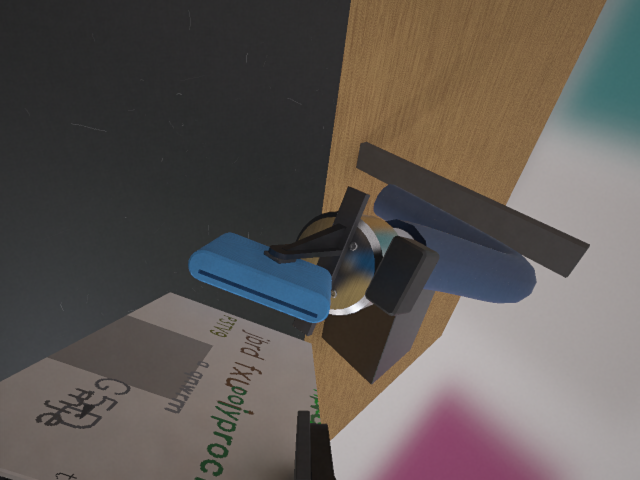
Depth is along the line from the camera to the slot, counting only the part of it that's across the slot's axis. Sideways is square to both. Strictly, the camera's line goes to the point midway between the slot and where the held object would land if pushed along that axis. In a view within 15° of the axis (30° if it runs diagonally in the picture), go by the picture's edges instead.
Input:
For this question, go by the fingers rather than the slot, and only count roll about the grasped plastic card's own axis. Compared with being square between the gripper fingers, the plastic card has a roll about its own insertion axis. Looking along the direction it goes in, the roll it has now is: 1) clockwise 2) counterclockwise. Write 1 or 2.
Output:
1
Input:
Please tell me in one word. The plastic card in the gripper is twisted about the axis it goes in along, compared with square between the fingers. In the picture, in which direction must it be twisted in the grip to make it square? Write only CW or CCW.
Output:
CCW
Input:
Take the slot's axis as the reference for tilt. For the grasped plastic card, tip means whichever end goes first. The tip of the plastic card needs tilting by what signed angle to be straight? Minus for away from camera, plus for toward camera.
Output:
+12°
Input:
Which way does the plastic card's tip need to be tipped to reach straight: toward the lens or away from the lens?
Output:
Toward the lens, by 12°.
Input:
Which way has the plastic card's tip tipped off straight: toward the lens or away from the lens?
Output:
Away from the lens, by 12°.
